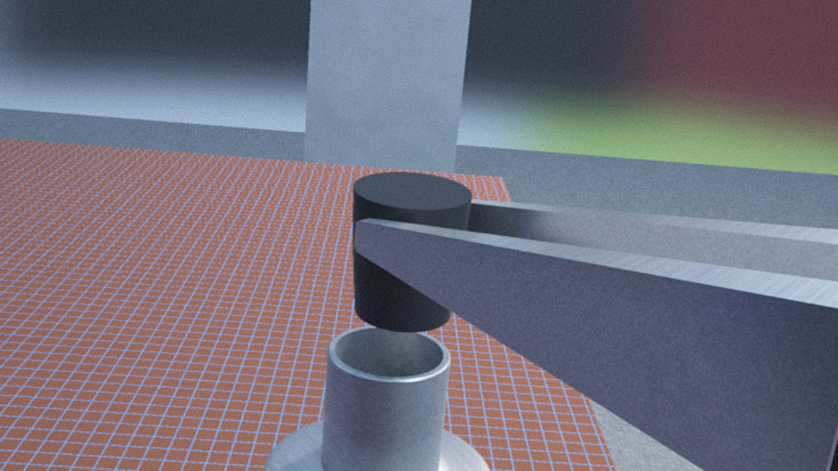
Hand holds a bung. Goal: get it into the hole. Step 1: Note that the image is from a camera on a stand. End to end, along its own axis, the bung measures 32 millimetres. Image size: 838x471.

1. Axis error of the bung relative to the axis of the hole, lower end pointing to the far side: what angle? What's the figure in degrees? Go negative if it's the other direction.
2

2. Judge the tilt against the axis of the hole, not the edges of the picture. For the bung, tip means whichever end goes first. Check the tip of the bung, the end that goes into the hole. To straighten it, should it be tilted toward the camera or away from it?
Toward the camera

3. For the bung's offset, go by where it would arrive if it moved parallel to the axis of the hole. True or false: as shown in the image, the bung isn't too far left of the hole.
True

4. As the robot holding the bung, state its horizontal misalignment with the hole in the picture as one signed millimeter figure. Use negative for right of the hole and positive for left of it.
-2.5 mm

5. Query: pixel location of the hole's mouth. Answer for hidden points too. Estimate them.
[389, 350]

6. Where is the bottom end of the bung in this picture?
[402, 310]

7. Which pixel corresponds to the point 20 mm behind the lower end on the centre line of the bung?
[408, 236]

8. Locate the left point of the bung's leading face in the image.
[354, 306]

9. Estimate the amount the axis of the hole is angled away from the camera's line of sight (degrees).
64

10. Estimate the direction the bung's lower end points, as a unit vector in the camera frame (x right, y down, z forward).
[-0.08, 0.93, 0.35]

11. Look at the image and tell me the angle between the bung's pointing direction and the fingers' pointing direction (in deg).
88

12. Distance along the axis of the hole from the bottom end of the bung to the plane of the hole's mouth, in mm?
11.7 mm

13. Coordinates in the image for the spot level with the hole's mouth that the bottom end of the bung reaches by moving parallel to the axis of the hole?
[399, 352]

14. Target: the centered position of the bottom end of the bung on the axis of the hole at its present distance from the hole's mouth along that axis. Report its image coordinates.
[392, 309]
